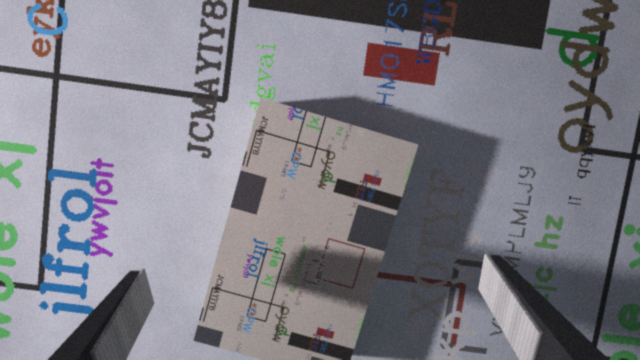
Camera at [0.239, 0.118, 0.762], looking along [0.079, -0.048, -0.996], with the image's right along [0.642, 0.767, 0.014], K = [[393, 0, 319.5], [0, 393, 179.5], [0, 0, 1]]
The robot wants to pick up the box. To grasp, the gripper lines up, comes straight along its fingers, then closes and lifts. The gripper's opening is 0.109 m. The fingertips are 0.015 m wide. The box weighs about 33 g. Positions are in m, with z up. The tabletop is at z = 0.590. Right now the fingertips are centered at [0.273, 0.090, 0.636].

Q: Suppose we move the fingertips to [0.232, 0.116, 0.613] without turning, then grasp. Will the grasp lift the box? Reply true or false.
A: false

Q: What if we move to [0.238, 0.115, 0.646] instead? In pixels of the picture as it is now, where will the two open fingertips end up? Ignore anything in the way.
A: [117, 155] and [488, 141]

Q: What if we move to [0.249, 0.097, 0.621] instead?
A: [137, 210] and [437, 197]

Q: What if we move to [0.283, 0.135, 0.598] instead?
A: [284, 203] and [541, 193]

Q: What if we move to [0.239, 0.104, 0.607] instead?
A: [149, 173] and [425, 162]
